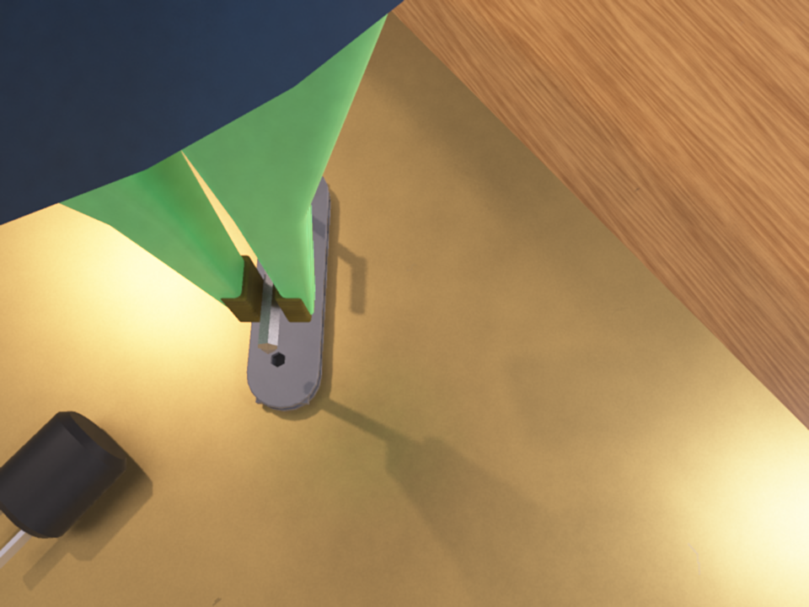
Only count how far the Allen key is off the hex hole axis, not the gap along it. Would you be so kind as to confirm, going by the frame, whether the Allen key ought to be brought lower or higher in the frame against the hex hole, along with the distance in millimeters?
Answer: Higher, 1.1 mm

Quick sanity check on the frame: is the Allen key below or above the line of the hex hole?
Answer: Below

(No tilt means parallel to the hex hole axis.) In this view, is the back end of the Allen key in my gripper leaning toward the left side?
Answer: No

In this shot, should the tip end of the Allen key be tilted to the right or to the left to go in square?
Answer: It should be tilted to the right.

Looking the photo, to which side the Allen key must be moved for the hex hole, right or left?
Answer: Left

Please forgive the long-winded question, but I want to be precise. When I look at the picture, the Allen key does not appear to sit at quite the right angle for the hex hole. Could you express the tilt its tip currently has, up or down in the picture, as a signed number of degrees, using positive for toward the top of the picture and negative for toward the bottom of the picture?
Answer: -5°

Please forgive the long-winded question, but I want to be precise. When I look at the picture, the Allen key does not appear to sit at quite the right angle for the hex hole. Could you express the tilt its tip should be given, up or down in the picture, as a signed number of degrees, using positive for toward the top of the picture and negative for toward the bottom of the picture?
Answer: +5°

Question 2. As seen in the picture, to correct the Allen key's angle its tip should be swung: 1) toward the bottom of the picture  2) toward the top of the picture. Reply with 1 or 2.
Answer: 2
